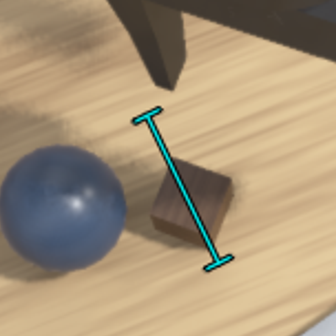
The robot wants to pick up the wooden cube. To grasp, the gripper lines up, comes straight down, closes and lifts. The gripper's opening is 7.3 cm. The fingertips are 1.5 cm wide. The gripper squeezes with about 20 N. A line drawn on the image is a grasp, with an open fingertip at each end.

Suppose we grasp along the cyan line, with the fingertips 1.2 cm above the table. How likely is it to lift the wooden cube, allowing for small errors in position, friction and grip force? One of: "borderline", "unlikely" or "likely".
likely
